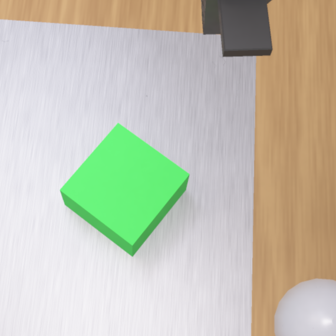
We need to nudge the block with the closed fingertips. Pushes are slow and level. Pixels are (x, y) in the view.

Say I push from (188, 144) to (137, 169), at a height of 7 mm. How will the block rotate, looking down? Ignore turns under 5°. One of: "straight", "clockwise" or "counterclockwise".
counterclockwise

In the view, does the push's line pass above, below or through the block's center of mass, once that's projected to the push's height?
Above it

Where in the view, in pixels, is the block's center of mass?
(125, 189)
